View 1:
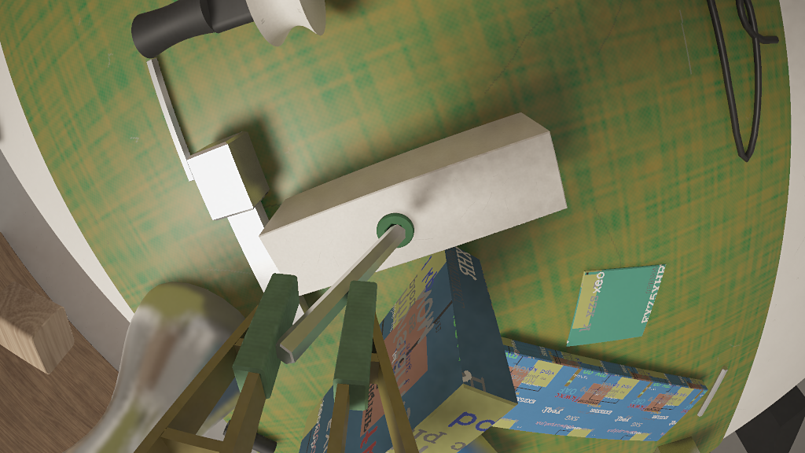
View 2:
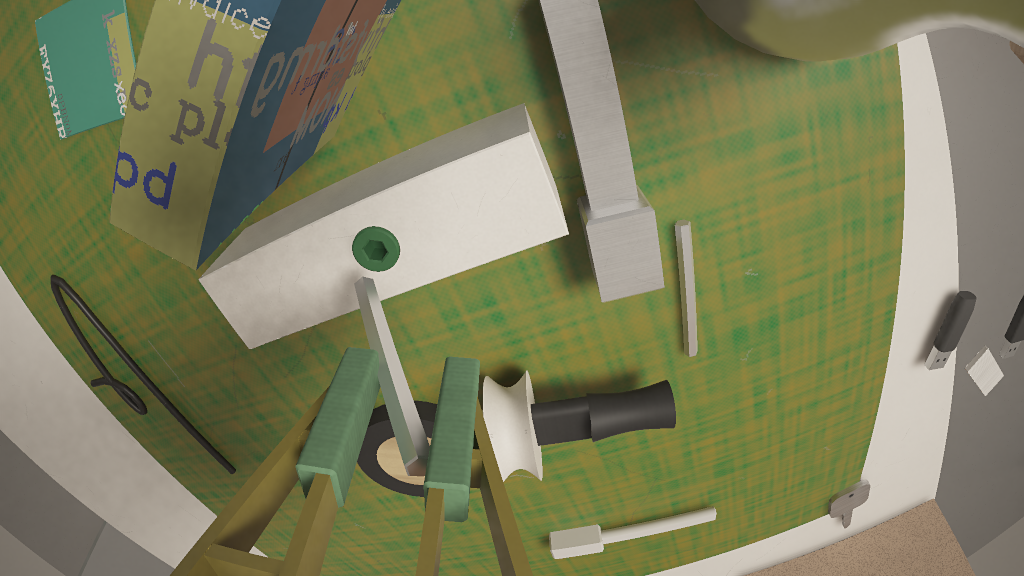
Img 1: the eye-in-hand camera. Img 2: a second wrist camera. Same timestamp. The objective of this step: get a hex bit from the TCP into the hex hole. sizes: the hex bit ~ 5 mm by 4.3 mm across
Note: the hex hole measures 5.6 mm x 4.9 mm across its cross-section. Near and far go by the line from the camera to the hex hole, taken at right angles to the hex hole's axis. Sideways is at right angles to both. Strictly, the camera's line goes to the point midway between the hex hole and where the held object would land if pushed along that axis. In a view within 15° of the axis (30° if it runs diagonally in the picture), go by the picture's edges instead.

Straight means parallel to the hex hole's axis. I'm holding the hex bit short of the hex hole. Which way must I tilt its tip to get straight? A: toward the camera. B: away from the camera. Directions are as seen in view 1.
B

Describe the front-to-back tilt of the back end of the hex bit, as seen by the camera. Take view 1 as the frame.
Leaning away from the camera

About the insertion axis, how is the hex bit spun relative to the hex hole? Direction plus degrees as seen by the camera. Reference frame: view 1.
CW 18°

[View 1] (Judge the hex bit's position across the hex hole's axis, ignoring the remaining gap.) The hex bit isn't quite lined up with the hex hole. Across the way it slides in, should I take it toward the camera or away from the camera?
away

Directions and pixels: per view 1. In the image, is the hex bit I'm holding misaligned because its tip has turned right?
Yes

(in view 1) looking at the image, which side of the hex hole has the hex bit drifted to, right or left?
right

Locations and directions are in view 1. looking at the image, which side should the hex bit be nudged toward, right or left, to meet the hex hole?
left
